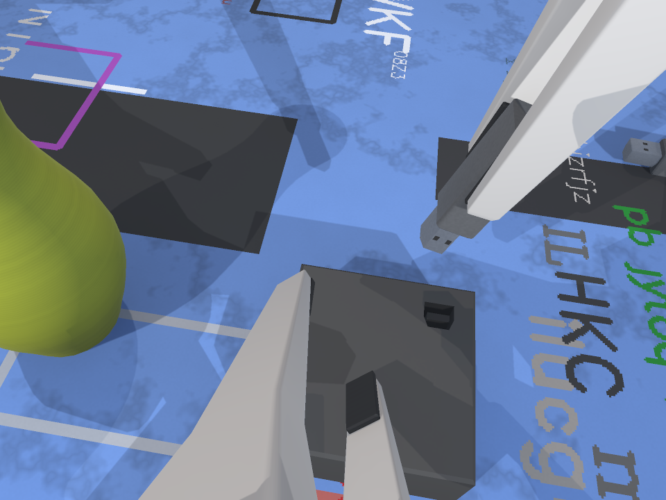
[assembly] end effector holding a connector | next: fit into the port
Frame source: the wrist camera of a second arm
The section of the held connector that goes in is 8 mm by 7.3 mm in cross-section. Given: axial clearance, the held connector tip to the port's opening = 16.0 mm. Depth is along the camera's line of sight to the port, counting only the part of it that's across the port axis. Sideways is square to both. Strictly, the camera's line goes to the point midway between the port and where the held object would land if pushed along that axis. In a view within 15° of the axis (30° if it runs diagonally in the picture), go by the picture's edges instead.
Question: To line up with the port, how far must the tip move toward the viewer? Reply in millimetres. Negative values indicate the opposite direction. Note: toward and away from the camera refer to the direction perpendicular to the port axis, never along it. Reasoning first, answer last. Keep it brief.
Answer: Tip at (432, 240), port at (438, 315)
Gap along the axis ≈ 16.0 mm
Pushed straight in, it lands at (421, 272)
Its miss has a component of 34.1 px away from the viewer
Scale that way ≈ 2.87 px/mm
Offset = 34.1 / 2.87 = 11.9 mm
Answer: 11.9

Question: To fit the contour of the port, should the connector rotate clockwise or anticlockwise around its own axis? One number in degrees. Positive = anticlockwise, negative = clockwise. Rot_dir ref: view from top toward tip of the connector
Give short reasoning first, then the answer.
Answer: Across its tip, its midline runs from (419, 236) to (445, 245)
Matched to the port, that would run from (419, 236) to (445, 245)
So it's rolled about 0°
Answer: 0

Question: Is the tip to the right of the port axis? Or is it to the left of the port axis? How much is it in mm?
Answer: left, 9.2 mm

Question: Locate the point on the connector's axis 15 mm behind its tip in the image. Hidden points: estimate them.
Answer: (460, 209)

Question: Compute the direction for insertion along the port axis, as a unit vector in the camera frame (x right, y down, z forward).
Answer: [-0.05, 0.58, 0.81]

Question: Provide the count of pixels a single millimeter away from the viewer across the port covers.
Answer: 3.0

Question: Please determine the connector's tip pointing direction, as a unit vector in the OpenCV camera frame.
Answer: [-0.32, 0.52, 0.79]

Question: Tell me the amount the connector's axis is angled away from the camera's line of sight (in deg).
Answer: 44°

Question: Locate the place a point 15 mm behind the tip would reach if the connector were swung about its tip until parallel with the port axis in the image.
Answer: (445, 205)
